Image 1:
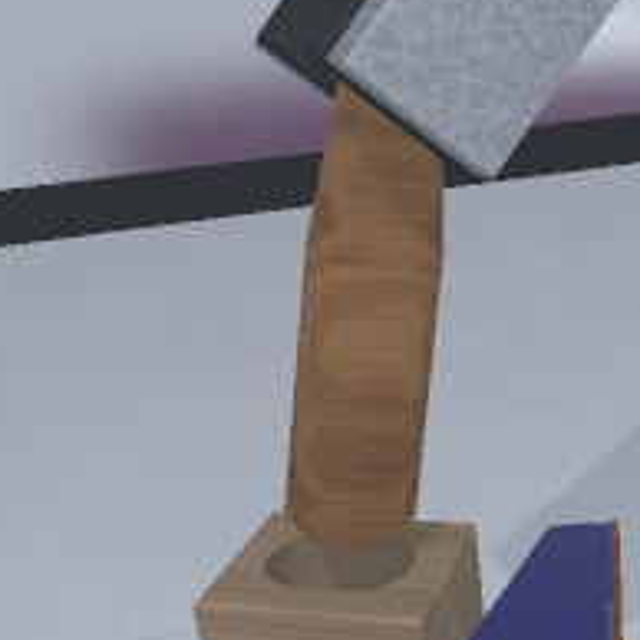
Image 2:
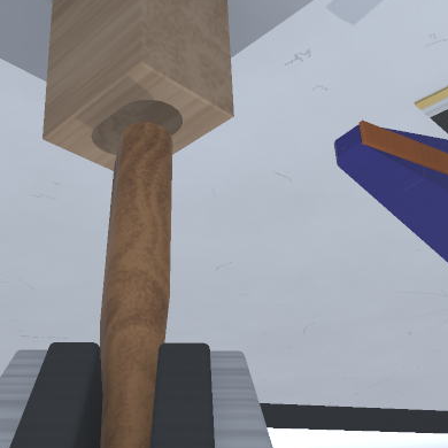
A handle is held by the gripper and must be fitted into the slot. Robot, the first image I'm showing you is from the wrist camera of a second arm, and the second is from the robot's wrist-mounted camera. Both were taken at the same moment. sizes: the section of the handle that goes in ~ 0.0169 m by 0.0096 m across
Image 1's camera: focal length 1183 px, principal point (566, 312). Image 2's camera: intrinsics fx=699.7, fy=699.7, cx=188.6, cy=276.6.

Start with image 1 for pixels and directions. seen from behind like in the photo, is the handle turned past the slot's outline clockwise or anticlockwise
anticlockwise

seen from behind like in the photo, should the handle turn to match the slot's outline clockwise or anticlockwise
clockwise

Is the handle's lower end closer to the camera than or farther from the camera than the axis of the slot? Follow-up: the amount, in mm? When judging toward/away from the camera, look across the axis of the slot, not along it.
closer, 1 mm

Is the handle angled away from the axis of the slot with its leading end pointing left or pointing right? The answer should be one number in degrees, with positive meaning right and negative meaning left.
-12.5

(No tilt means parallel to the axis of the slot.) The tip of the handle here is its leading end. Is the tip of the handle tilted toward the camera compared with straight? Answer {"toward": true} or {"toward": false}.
{"toward": true}

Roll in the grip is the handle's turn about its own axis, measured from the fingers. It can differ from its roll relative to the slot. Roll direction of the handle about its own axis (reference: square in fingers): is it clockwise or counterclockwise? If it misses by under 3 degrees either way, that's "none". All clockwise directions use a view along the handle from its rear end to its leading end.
clockwise

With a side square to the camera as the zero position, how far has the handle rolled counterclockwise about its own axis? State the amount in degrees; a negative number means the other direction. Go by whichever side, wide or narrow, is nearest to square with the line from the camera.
9.2
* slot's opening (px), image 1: (339, 560)
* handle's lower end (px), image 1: (348, 538)
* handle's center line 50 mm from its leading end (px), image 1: (384, 155)
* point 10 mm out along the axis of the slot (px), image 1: (329, 494)
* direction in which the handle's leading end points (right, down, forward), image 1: [-0.13, 0.97, 0.22]
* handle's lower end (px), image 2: (143, 142)
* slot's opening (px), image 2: (136, 129)
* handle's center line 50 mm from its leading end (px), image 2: (130, 374)
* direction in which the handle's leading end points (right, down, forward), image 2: [0.00, -0.80, 0.60]
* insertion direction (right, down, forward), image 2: [-0.02, -0.92, 0.40]
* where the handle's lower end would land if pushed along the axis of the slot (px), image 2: (143, 126)
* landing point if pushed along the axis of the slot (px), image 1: (351, 563)
